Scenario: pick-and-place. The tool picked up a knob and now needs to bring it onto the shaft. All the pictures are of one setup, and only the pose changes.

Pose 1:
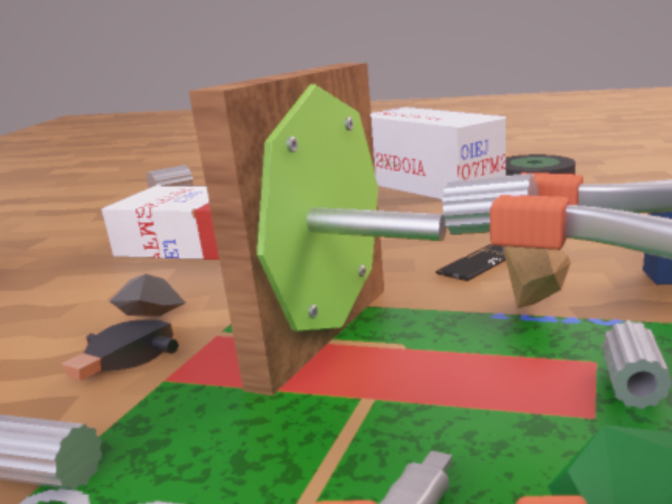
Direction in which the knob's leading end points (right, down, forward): [-0.94, 0.01, 0.35]
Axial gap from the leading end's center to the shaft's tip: 1 mm

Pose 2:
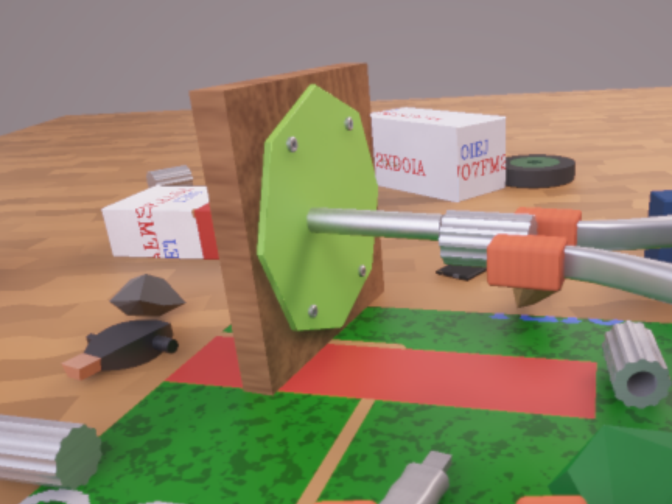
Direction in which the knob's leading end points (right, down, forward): [-0.95, -0.10, 0.31]
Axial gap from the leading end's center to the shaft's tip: 2 mm

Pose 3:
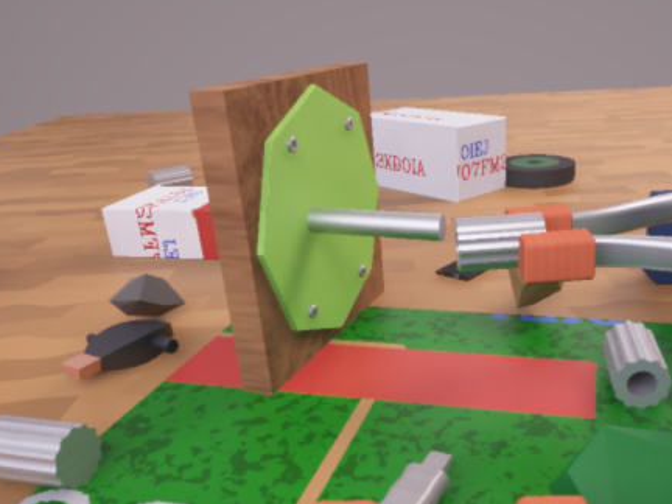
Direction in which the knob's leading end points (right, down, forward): [-1.00, 0.08, -0.02]
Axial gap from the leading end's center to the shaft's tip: 5 mm

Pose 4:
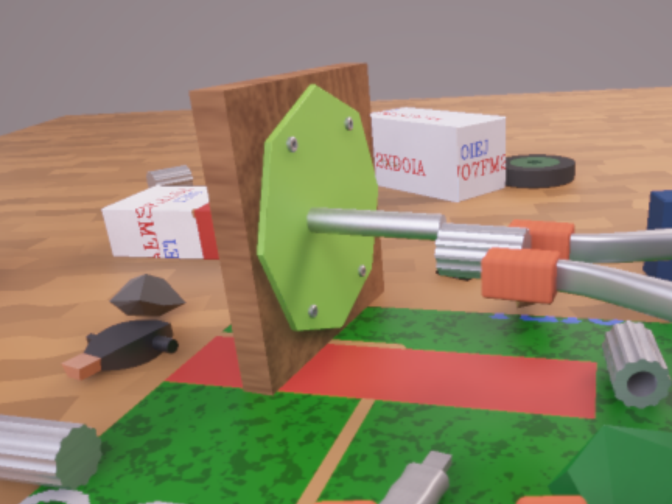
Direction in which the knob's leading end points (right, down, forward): [-0.95, -0.10, 0.31]
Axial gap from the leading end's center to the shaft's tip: 0 mm

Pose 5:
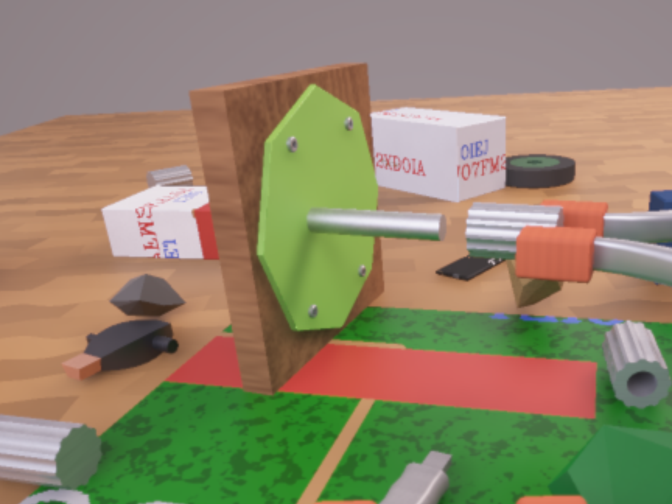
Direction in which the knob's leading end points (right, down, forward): [-0.95, -0.10, 0.31]
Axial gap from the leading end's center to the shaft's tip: 9 mm
